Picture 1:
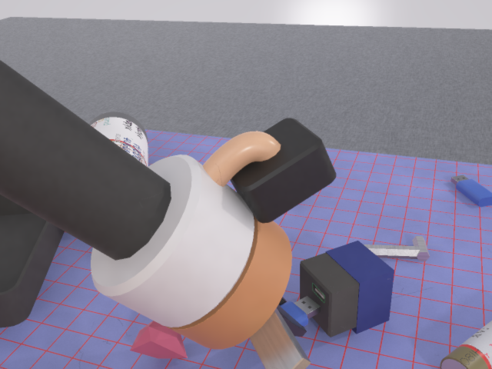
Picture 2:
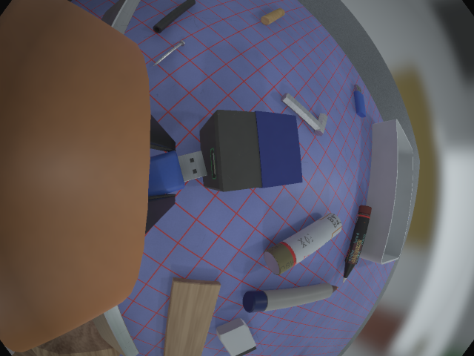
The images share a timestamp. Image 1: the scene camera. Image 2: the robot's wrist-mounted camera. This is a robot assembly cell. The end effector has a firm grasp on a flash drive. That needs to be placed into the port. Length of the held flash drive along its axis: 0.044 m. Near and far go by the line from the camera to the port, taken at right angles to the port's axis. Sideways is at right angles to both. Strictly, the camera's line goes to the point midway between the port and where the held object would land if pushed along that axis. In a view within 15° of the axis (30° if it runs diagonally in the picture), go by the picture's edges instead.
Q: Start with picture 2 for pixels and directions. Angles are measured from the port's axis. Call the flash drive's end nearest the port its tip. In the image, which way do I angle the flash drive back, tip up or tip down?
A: Tip down
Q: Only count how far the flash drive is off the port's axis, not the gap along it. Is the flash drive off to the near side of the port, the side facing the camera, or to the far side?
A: far
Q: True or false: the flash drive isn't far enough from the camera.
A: False
